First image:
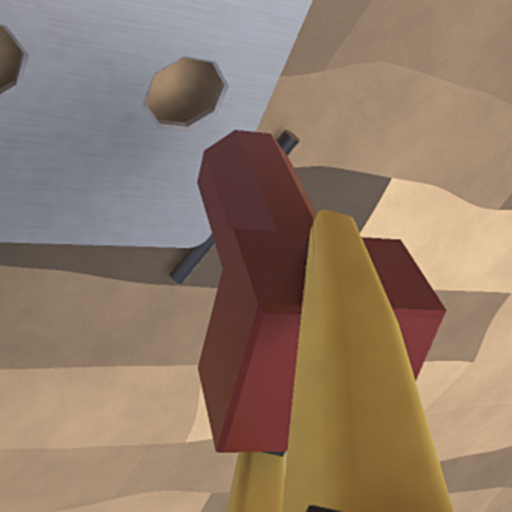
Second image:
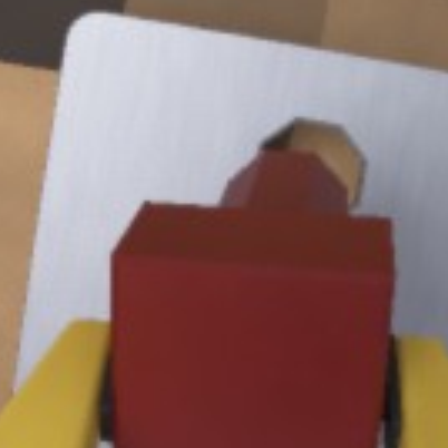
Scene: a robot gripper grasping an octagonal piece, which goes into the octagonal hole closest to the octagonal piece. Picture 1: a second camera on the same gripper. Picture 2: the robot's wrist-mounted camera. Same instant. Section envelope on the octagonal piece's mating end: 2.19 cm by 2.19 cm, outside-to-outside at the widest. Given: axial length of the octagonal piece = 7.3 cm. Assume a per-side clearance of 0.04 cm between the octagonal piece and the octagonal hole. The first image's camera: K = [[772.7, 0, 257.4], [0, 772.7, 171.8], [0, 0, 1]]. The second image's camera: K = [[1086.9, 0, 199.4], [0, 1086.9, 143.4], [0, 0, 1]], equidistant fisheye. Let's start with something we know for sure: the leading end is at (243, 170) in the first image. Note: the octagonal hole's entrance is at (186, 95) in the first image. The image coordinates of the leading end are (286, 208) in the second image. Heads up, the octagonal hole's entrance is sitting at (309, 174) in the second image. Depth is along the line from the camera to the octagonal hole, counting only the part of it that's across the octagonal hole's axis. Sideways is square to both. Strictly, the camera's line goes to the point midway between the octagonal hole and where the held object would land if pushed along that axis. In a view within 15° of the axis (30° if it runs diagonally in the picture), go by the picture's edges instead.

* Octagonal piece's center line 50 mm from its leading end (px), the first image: (295, 300)
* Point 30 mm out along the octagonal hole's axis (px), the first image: (221, 152)
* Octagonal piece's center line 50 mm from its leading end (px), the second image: (262, 319)
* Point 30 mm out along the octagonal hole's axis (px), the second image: (317, 188)
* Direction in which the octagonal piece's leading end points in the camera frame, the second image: [0.14, -0.25, 0.96]
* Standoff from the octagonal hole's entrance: 47.0 mm
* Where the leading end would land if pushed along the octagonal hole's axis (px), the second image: (280, 182)
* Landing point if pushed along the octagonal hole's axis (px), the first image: (184, 75)

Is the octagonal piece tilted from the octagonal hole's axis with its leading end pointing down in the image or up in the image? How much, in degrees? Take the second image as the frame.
Up, 11°

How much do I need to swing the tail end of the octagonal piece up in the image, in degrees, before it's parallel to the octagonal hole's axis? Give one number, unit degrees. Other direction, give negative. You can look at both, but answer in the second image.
11

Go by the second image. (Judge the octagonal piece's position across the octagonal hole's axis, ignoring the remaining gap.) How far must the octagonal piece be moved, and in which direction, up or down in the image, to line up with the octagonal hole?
1.9 mm up

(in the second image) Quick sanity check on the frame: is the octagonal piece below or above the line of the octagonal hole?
Below

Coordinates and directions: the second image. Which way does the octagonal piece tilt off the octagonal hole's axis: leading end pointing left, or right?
Right

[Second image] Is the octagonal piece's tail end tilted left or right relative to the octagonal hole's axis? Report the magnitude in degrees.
Left, 6°

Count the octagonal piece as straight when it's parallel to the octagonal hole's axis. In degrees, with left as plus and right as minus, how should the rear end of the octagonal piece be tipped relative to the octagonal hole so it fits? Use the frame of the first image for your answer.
-5°

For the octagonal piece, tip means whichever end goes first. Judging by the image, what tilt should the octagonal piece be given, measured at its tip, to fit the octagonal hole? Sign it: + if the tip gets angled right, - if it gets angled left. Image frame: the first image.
-5°
